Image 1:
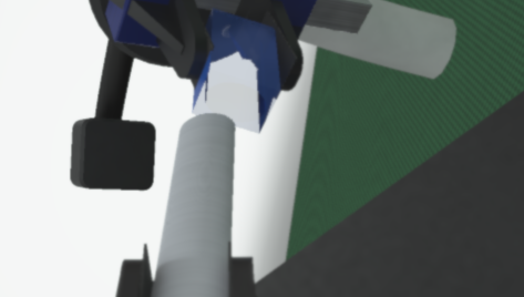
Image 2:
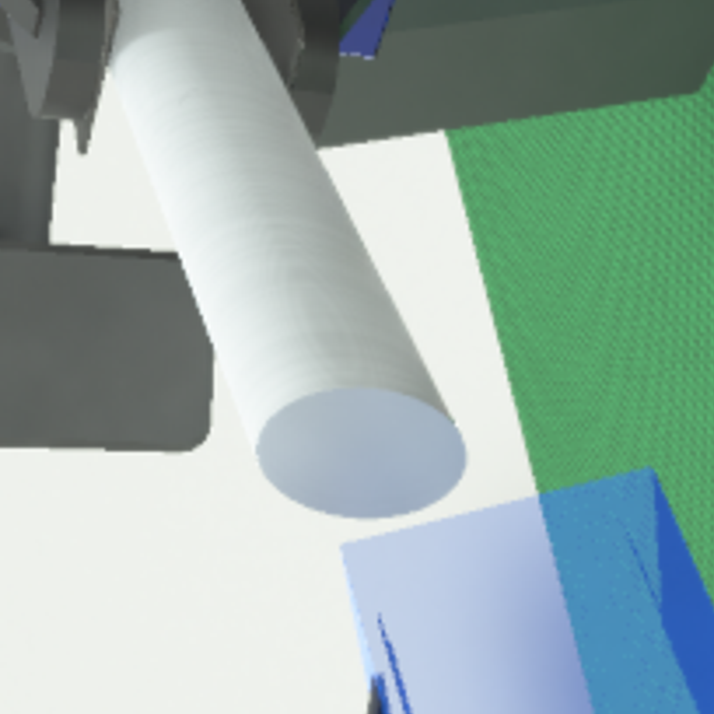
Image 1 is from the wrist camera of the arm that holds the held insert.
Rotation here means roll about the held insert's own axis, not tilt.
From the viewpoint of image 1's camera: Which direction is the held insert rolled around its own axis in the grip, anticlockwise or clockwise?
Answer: Anticlockwise
